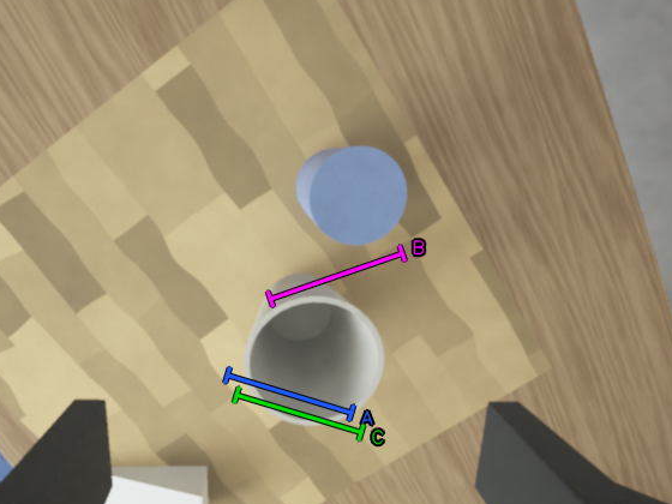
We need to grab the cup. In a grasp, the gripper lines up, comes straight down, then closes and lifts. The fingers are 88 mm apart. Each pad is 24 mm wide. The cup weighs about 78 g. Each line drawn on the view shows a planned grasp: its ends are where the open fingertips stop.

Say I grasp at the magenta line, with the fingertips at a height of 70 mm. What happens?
A finger hits the cup on the way in.
